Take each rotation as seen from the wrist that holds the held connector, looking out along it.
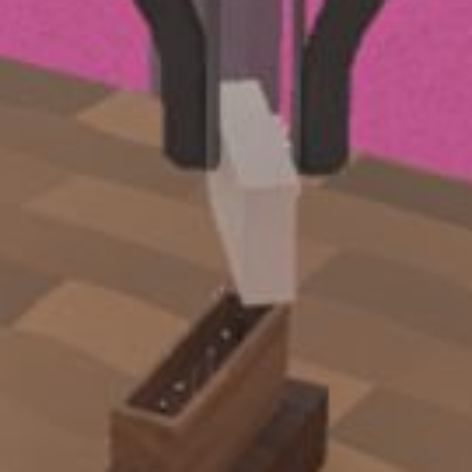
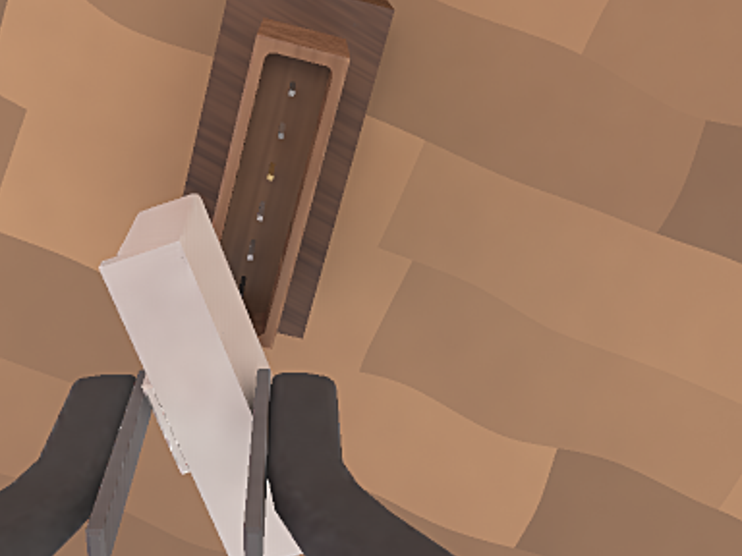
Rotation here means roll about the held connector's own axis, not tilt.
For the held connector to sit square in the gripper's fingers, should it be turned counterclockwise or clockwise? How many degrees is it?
Clockwise, 19°
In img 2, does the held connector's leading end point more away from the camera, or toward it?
Away
